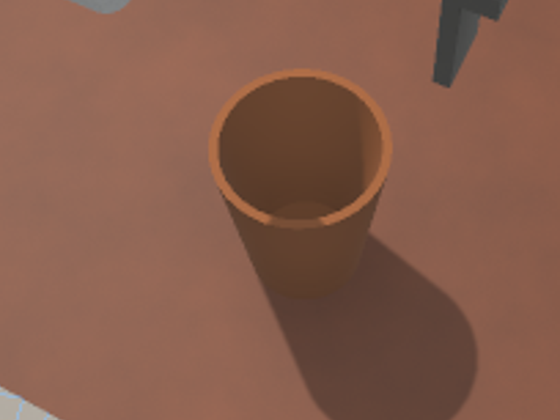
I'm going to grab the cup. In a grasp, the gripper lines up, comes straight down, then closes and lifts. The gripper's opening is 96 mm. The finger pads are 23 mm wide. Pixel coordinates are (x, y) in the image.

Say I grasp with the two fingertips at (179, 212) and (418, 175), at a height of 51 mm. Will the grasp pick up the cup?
Yes.
